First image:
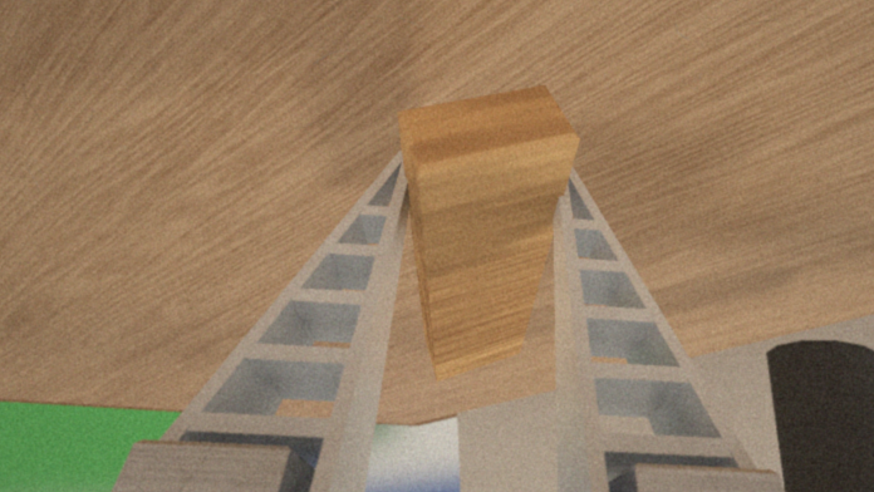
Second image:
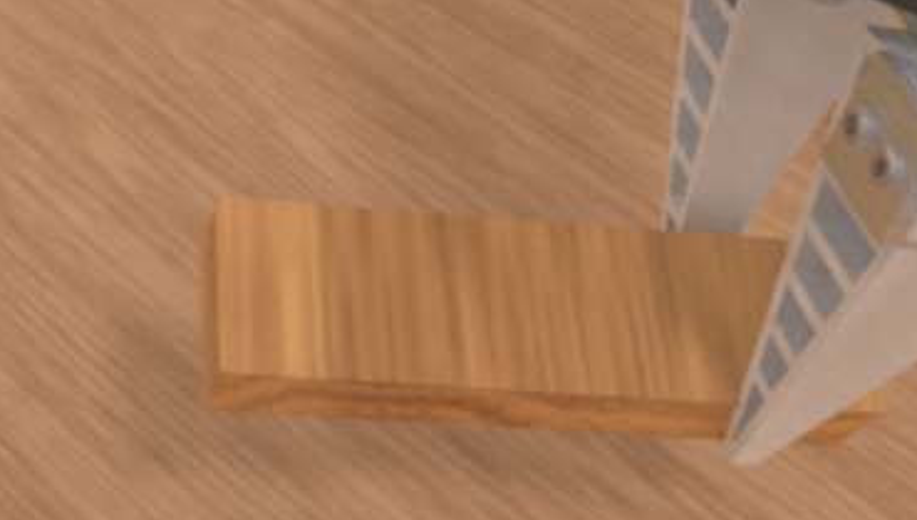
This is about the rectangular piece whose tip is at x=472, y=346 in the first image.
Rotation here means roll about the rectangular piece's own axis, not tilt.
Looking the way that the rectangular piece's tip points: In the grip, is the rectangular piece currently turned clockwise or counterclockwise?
counterclockwise

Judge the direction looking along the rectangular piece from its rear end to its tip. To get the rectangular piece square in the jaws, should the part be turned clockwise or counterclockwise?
clockwise
